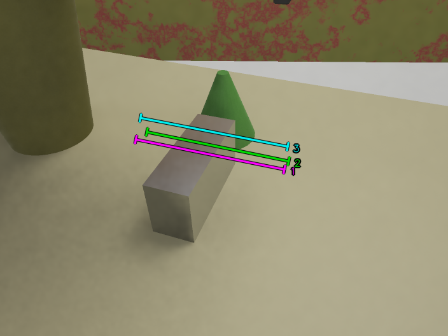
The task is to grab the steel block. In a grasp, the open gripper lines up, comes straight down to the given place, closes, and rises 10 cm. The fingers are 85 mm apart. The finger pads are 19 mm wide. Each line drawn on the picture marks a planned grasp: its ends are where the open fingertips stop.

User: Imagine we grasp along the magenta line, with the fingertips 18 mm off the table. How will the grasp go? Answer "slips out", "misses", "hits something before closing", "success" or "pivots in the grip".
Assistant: success
